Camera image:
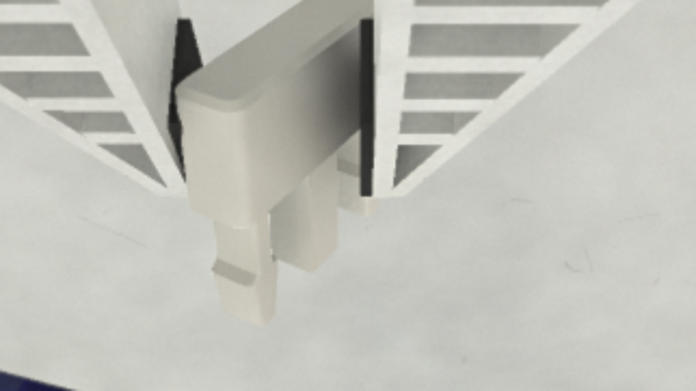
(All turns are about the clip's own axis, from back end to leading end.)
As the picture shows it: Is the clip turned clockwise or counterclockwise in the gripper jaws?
Clockwise

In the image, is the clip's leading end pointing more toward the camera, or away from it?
Away

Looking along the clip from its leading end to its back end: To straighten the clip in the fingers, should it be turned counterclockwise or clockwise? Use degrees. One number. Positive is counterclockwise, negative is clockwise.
-31
